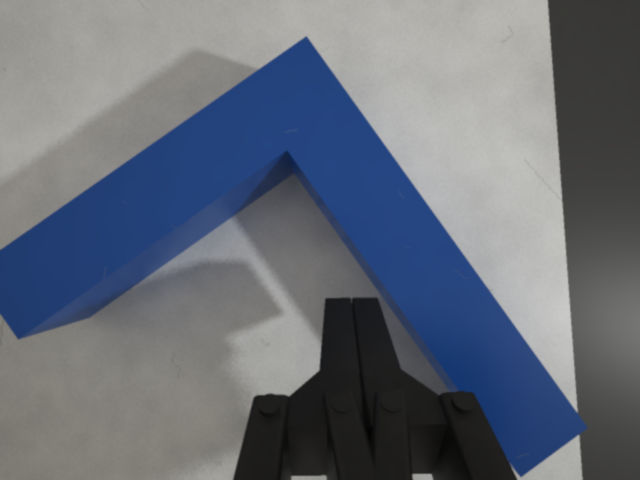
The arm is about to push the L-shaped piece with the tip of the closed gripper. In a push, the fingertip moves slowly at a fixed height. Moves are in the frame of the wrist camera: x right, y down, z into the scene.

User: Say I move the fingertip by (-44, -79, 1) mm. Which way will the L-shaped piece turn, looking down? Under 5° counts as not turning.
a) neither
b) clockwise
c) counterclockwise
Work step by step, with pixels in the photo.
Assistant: The push goes from (350, 322) to (207, 66).
In the photo, it goes mostly up.
The center of mass is at (301, 238).
The push's line passes through the center of mass.
Pushing up, through the center of mass, slides it with almost no turn.
Answer: a

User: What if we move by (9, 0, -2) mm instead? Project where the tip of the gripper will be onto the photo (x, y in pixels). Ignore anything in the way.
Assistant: (380, 323)

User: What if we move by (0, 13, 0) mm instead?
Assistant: (350, 365)
